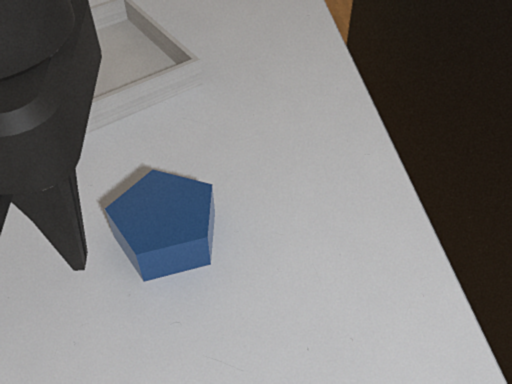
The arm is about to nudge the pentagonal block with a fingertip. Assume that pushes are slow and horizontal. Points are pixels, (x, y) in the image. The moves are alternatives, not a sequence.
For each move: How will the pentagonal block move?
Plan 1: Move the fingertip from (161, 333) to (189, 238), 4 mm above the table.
It slides, and turns counterclockwise by about 20° (seen from above).
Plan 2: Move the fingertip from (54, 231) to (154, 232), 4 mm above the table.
It slides along with almost no turn.
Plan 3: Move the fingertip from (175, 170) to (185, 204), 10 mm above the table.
It slides, and turns clockwise by about 10° (seen from above).
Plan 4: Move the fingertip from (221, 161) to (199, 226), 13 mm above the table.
It slides, and turns clockwise by about 35° (seen from above).
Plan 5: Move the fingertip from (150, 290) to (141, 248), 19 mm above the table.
It slides, and turns clockwise by about 15° (seen from above).
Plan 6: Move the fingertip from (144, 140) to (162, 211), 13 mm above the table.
It slides along with almost no turn.
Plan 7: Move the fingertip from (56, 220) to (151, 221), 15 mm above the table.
It slides along with almost no turn.
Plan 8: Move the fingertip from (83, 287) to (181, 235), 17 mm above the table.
It slides, and turns counterclockwise by about 35° (seen from above).
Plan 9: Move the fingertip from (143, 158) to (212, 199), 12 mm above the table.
It slides, and turns clockwise by about 15° (seen from above).
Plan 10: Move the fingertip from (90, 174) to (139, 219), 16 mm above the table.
It slides, and turns counterclockwise by about 20° (seen from above).
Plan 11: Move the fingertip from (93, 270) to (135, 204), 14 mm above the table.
It slides, and turns clockwise by about 35° (seen from above).
